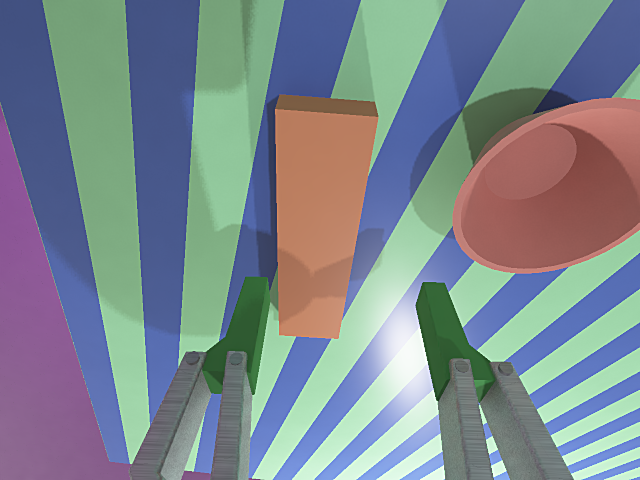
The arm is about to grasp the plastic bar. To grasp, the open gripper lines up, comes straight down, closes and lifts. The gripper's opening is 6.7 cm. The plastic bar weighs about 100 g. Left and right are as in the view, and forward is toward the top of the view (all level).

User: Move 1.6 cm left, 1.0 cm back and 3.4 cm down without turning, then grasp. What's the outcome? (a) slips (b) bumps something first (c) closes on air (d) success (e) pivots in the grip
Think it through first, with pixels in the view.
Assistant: Open fingertips: (249, 252) and (373, 256)
Their height above the table: 2.1 cm
Way in: clear.
Between the pads: nothing. They close 0.4 cm short of it.
Answer: c

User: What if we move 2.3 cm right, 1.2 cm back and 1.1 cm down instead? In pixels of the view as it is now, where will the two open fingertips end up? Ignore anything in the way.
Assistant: (321, 288) and (458, 292)

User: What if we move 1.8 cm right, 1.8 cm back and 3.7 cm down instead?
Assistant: (313, 261) and (434, 264)

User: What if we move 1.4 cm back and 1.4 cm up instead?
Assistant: (268, 333) and (419, 338)

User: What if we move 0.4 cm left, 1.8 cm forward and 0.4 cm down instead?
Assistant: (257, 255) and (415, 260)
